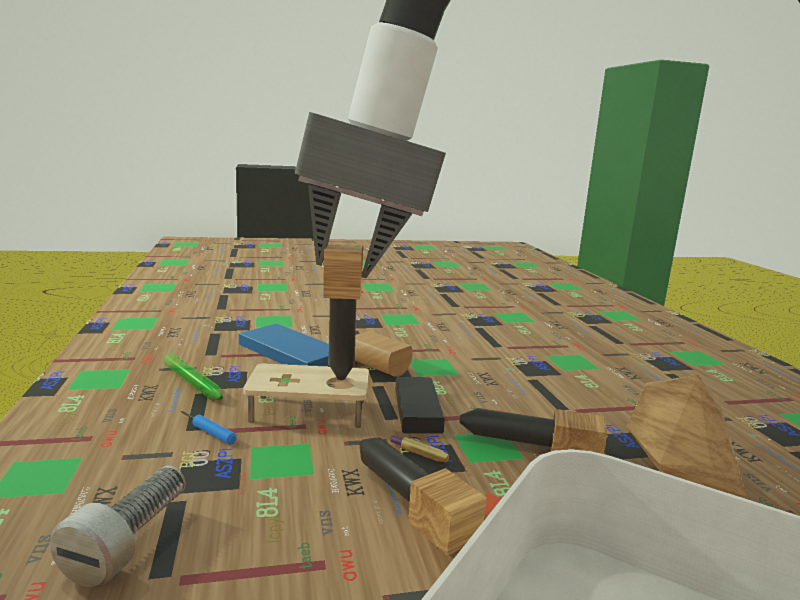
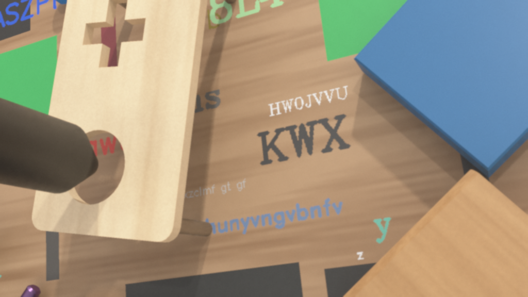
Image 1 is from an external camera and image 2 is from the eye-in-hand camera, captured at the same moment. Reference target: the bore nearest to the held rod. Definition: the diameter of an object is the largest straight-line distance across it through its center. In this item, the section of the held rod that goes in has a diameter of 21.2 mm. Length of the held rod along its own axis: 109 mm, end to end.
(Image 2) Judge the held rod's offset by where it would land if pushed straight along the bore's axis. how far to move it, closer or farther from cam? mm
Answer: farther, 1 mm
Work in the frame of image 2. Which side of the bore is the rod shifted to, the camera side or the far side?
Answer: The camera side, 1 mm.
